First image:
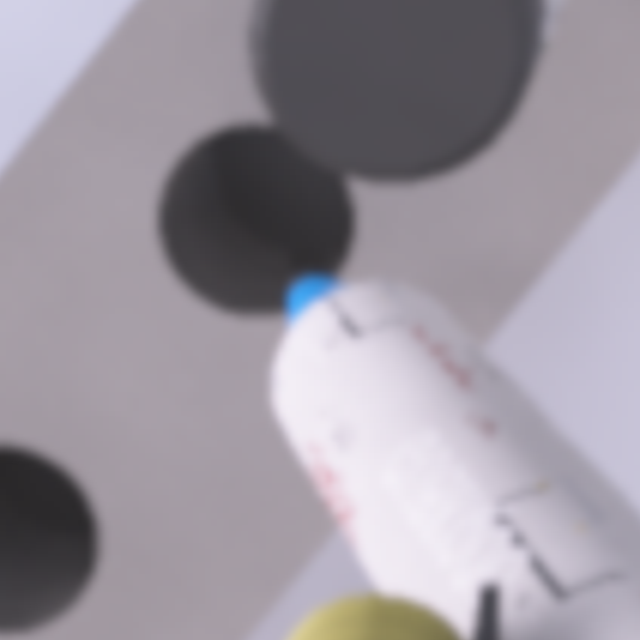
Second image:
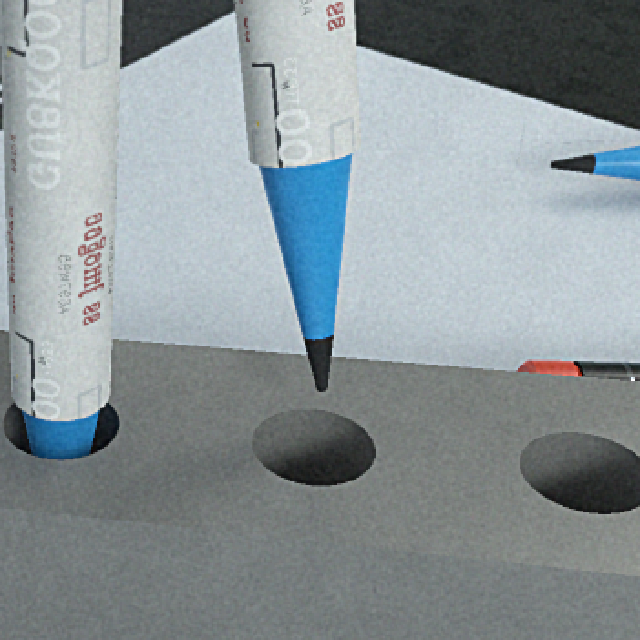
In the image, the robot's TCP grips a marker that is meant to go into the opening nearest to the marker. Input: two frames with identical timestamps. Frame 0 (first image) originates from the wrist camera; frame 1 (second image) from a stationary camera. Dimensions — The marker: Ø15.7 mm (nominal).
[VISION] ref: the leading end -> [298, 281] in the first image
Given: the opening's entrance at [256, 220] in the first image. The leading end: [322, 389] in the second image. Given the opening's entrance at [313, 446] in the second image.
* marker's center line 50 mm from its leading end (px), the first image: [403, 418]
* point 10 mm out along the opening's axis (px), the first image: [238, 242]
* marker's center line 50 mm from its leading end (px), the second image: [298, 64]
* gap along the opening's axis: 6.2 mm
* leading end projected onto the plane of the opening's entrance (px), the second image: [317, 420]
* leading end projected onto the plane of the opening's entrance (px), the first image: [308, 267]
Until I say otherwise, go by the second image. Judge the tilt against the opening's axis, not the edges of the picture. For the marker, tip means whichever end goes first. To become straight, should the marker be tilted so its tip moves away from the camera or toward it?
It should be tilted so its tip moves away from the camera.
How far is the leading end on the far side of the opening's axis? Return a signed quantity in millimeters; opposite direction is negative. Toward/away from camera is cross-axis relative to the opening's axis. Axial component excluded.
+6.6
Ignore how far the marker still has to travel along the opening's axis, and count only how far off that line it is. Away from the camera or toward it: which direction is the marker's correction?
Toward the camera.
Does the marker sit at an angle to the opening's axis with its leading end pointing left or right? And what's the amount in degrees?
right, 12°
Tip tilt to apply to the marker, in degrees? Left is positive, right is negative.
+12°
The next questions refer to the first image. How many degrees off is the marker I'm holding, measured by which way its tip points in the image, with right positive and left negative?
-17°
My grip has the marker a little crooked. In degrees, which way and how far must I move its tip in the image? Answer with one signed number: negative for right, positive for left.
-17°
